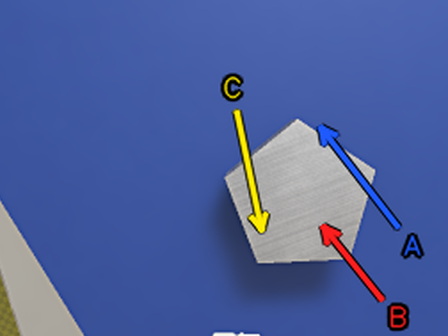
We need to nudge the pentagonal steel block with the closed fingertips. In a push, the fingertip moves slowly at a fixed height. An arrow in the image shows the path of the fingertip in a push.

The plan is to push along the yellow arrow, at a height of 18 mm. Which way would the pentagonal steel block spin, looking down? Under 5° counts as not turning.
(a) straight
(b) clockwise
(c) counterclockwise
c
